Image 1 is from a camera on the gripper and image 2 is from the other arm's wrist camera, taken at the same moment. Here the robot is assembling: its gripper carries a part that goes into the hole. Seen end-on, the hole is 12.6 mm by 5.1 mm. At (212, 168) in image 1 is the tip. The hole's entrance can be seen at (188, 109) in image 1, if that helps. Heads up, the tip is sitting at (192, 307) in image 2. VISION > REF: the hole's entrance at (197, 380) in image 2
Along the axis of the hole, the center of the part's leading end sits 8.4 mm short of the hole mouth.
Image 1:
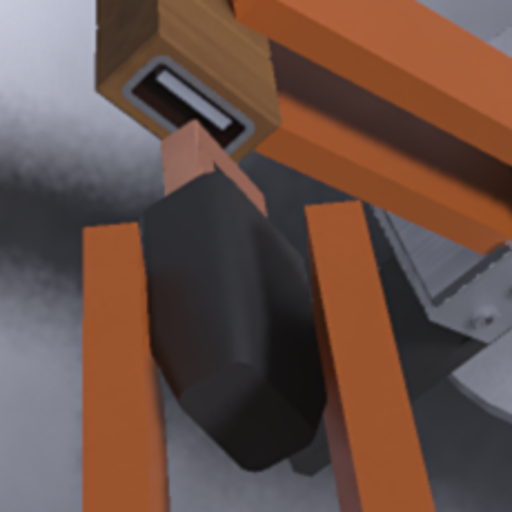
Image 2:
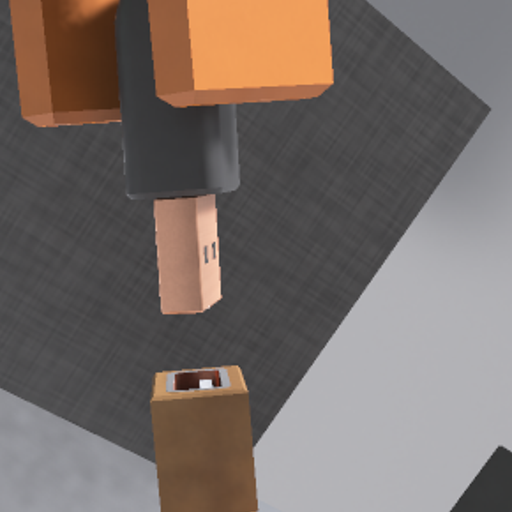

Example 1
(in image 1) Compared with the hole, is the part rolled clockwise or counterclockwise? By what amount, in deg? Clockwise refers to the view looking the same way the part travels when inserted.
clockwise, 11 degrees
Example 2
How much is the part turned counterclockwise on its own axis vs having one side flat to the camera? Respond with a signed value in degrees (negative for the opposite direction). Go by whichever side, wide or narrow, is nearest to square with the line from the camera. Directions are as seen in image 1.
29
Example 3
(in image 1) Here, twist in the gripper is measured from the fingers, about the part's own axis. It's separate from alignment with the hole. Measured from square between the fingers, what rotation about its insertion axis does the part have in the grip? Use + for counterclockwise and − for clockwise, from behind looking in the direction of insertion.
31°
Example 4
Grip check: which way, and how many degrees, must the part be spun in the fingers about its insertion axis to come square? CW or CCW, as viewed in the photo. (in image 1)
CW 31°
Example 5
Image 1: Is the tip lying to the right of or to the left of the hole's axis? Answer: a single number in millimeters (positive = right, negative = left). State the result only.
2
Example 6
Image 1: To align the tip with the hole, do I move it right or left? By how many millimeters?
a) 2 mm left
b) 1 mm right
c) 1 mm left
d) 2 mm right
a
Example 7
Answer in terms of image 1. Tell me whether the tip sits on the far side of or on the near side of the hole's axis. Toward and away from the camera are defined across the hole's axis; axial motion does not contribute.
far side
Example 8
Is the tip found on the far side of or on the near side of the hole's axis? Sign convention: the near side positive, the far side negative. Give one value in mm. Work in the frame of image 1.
-2
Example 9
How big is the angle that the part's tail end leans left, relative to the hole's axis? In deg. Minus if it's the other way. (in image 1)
-1
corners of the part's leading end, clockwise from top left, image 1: (158, 140), (195, 117), (264, 194), (228, 216)
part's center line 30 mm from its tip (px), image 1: (240, 370)
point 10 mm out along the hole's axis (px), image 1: (193, 164)
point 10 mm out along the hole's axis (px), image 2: (189, 290)
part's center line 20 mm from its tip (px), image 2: (180, 118)
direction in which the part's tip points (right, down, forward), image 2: [0.08, 0.99, 0.14]
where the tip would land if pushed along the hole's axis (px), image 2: (199, 383)
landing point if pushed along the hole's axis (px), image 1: (207, 122)
